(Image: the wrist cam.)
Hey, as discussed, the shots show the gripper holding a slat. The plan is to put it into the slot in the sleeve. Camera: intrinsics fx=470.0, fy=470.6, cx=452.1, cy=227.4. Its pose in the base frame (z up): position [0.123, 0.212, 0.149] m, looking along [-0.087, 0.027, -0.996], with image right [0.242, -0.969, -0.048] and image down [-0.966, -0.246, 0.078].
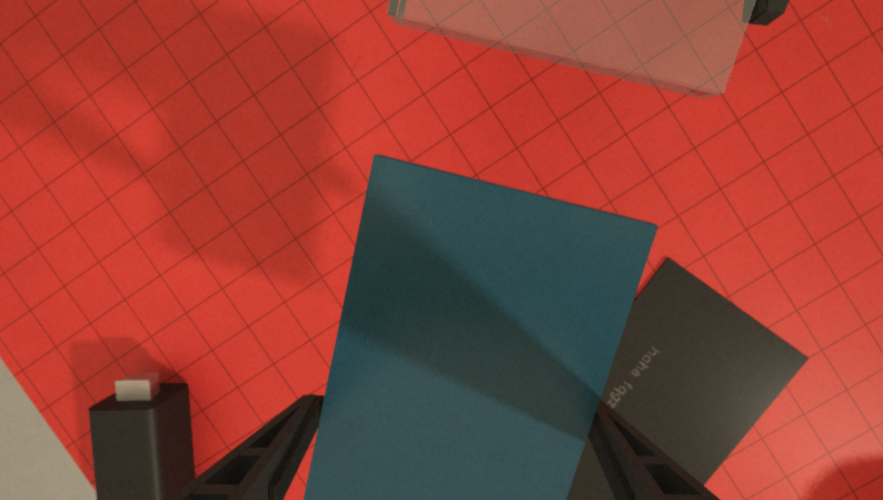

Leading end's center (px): (514, 188)
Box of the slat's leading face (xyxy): [373, 153, 658, 225]
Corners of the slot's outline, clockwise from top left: (396, 18), (709, 93), (698, 96), (401, 24)
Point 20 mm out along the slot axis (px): (517, 179)
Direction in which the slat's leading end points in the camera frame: [0.23, -0.95, -0.20]
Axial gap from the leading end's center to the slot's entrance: 21.6 mm
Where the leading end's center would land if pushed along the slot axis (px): (549, 58)
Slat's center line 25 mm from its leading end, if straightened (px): (478, 323)
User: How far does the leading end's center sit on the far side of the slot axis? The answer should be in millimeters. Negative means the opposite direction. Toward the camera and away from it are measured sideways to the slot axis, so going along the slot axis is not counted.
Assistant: 0.1
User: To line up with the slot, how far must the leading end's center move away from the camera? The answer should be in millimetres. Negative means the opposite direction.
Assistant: -0.1
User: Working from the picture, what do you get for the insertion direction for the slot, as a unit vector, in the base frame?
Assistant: [0.99, 0.00, 0.11]
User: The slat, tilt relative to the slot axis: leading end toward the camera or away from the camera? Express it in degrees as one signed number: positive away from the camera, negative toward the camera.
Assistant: 0.0
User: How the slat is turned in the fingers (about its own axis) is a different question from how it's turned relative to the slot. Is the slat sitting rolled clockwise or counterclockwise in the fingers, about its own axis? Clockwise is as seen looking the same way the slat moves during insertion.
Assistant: Counterclockwise
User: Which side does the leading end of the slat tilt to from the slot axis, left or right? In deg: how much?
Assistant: 0.0 deg
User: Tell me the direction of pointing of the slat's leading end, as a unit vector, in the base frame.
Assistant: [0.99, 0.00, 0.11]
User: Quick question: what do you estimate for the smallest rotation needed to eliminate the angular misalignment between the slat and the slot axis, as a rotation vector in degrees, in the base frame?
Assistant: [0, 0, 0]
